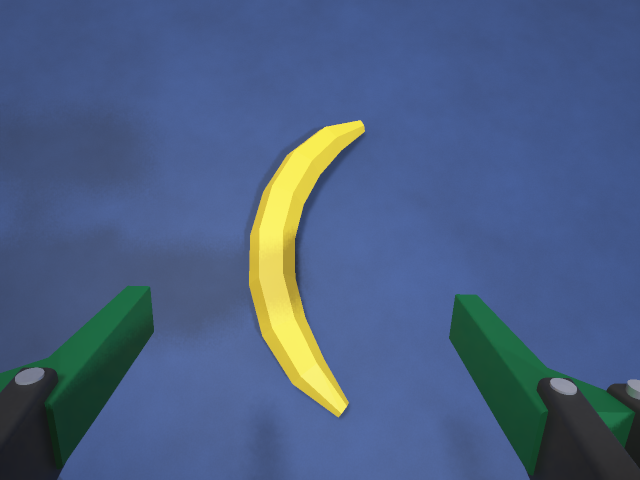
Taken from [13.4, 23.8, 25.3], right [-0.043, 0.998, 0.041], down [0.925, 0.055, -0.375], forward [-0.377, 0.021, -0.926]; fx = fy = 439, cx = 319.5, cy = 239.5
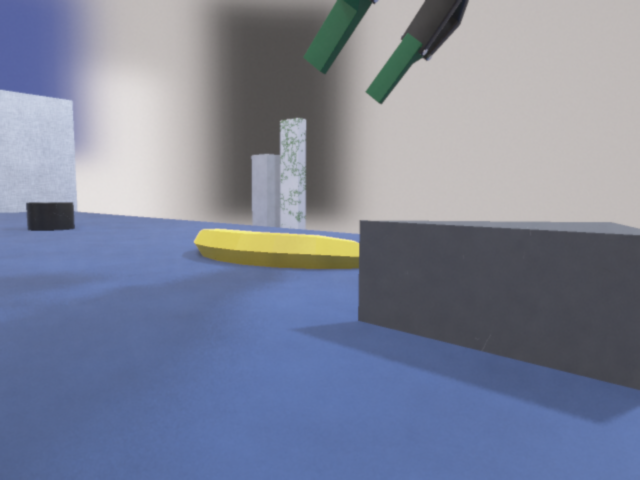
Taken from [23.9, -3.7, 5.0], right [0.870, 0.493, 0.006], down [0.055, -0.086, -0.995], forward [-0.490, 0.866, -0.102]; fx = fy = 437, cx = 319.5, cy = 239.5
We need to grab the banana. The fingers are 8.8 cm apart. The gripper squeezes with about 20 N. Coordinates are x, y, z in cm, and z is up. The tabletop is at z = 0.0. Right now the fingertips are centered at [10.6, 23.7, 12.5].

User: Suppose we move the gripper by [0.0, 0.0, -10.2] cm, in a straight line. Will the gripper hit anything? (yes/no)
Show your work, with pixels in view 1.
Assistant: Path of the gripper's tip: [303, 313] to [302, 357]
Height above the table: 12.5 cm to 2.3 cm
Nothing is in the way.
Answer: no

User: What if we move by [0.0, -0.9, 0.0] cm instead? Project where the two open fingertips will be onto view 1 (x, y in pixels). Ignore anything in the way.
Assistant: [119, 308] and [420, 315]

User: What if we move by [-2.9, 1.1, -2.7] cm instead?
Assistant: [218, 251] and [452, 258]

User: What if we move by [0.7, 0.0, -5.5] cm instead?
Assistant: [192, 357] and [409, 362]
